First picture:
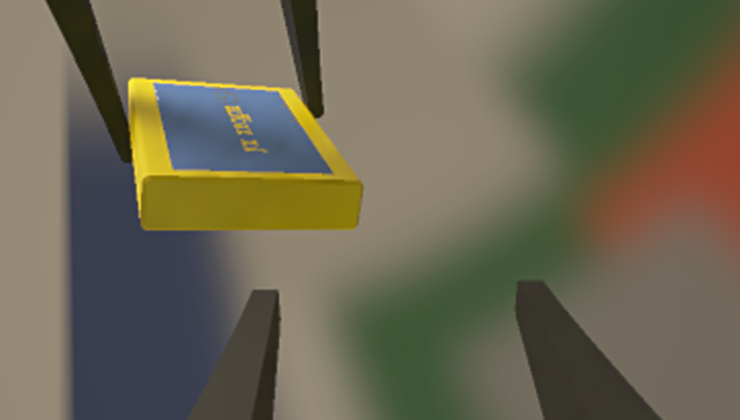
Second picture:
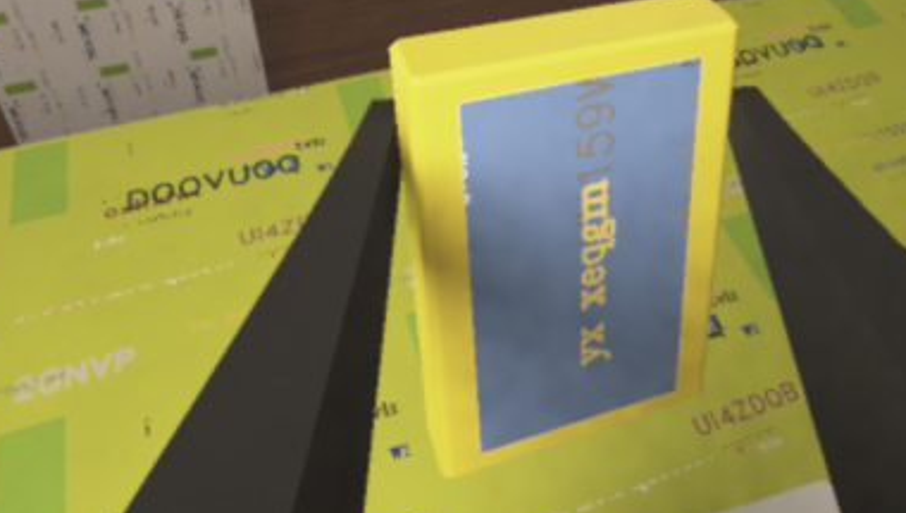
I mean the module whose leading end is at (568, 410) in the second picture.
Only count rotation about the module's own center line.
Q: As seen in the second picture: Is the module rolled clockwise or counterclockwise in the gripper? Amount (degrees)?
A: Counterclockwise, 17 degrees
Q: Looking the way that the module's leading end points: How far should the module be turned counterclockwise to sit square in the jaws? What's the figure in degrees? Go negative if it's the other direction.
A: -17
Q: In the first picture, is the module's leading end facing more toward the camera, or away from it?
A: Toward
